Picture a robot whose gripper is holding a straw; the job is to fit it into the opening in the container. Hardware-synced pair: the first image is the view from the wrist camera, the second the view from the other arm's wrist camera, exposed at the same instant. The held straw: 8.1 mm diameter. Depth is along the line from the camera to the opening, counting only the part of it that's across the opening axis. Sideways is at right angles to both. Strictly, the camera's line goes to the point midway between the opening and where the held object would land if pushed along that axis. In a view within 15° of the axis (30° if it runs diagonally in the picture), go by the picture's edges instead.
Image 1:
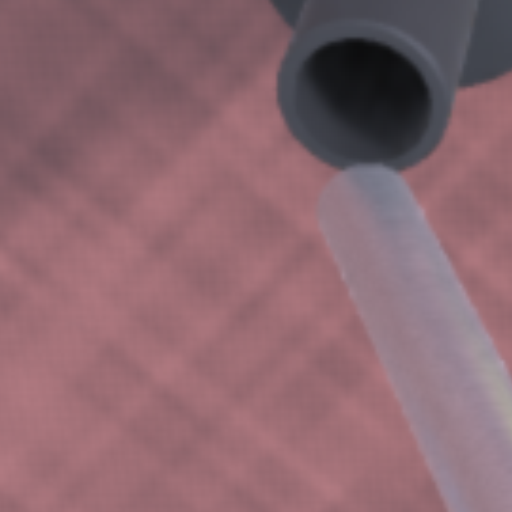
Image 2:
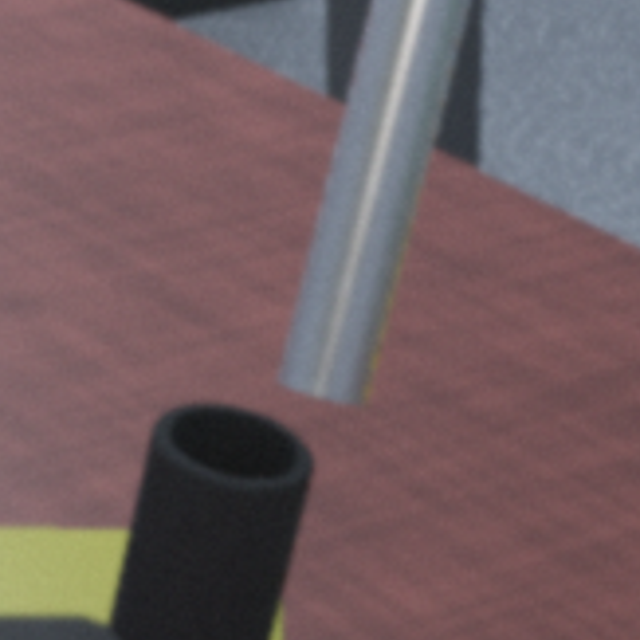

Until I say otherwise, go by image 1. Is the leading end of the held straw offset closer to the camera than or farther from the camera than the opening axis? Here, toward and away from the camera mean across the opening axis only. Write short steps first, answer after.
Image 1: leading end at [365, 208], opening at [363, 101]
Image 2: leading end at [321, 392], opening at [234, 443]
Let g be the gap along the axis, d the offset away from image 1's camera, and s the offset to the right in image 1
s ≈ 2.7 mm
In image 1 it looks 8.3 mm out along the axis: 0.48 g + 0.88 d - 0.01 s = 8.3
In image 2 it looks 6.2 mm out along the axis: 0.88 g - 0.21 d + 0.44 s = 6.2
Solving: g = 7.0 mm, d = 5.6 mm
Final answer: Farther
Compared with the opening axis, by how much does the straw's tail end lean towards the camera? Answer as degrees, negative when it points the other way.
9
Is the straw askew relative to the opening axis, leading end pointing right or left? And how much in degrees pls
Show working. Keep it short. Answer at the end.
Leading end at [365, 208]
30 mm back along its center line: [458, 396]
If it were straight, that would be at [304, 417]
The difference has a component of 140.9 px right
At about 14.04 px/mm, that's 140.9 / 14.04 = 10.0 mm
Its tail end leans asin(10.0 / 30) = 19° that way, so its leading end points left
Final answer: Left, 19 deg
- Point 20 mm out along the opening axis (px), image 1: [324, 221]
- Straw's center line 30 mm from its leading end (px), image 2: [406, 59]
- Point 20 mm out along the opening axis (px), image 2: [281, 243]
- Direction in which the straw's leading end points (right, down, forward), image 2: [-0.25, 0.97, 0.00]
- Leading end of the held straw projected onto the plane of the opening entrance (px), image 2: [303, 461]
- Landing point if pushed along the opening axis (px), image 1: [377, 167]
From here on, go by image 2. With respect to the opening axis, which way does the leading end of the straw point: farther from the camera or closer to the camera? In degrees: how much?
Closer, 21 deg
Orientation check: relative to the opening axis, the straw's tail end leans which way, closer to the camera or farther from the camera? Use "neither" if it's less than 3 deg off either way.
Farther
